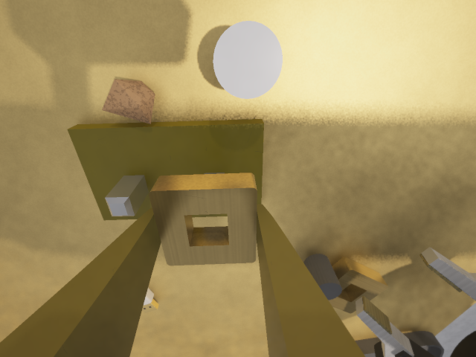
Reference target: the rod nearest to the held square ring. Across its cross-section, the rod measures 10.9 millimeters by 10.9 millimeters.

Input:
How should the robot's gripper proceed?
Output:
It's lined up and straight, so push it straight on.

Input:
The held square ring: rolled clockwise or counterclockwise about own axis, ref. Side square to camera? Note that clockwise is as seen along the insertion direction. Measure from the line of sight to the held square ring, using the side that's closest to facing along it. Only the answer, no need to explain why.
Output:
Counterclockwise
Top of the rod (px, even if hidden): (211, 206)
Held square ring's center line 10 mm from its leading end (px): (208, 227)
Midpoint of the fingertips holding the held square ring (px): (208, 218)
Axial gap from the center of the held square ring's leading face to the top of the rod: 2.0 mm
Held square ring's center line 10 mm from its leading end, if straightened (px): (208, 227)
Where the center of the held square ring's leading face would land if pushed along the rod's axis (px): (210, 209)
